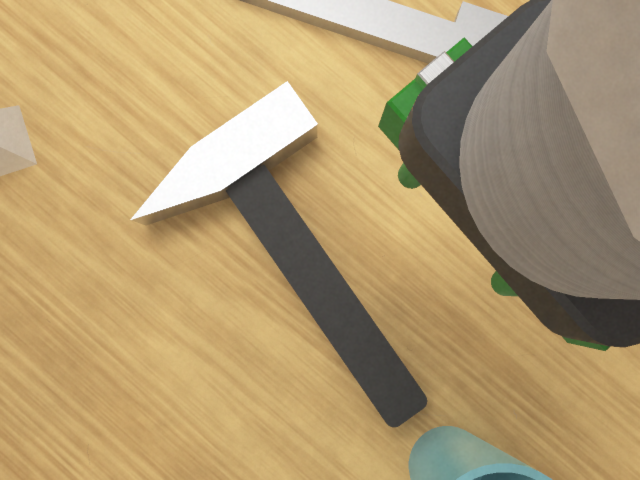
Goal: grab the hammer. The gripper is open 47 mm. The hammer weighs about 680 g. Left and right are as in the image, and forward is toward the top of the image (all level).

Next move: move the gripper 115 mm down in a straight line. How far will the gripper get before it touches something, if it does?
About 110 mm
